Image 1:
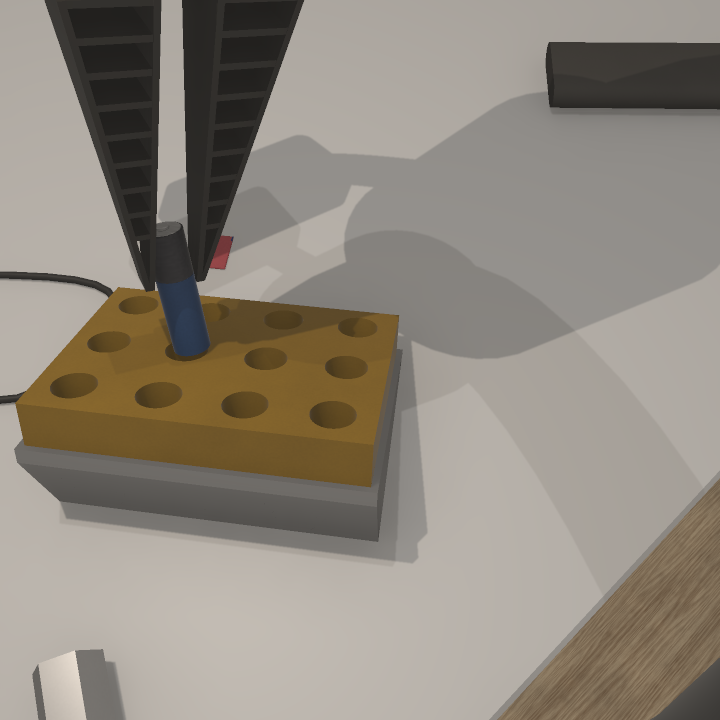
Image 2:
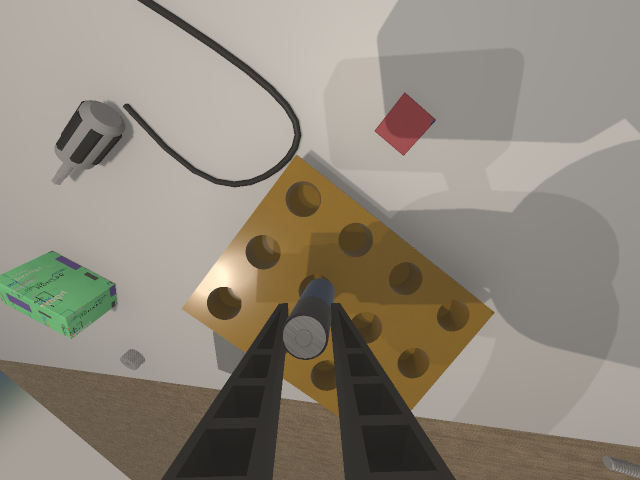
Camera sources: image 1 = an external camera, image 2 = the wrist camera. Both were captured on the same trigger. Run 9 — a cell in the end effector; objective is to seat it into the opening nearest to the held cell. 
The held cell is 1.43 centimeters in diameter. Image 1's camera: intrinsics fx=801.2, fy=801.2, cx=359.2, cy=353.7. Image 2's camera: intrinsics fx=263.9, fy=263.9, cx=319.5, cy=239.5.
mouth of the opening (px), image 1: (186, 350)
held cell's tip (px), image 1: (192, 346)
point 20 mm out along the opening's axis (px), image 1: (182, 304)
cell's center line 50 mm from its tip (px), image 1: (162, 228)
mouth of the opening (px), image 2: (315, 291)
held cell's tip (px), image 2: (320, 292)
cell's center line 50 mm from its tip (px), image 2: (304, 337)
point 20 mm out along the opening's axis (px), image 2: (316, 305)
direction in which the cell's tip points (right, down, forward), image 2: [0.10, -0.07, 0.99]
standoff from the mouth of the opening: 1.1 mm
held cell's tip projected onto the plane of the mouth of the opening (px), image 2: (320, 291)
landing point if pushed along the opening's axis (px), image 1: (192, 349)
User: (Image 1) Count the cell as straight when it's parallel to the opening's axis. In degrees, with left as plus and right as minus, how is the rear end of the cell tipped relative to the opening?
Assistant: +8°
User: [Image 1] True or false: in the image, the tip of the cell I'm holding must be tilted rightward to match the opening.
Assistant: False
